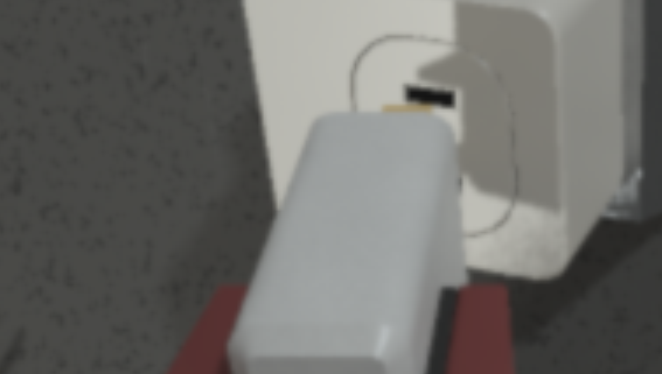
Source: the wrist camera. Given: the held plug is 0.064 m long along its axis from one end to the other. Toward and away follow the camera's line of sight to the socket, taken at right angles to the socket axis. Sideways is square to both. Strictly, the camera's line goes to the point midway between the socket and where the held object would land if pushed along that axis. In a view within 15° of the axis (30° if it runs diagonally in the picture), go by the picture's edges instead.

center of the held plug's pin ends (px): (412, 152)
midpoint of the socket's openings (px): (433, 139)
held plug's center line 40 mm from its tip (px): (369, 326)
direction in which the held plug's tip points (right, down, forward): [0.00, -0.60, 0.80]
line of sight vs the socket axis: 37°
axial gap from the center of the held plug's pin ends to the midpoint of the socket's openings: 0.53 cm
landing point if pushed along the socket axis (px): (429, 135)
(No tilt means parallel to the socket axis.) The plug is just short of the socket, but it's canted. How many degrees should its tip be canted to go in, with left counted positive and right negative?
-14°
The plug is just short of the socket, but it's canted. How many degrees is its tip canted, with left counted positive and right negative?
+14°
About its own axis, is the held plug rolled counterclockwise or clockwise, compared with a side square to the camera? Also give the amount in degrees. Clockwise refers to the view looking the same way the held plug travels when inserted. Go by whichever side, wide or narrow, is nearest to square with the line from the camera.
counterclockwise, 17°
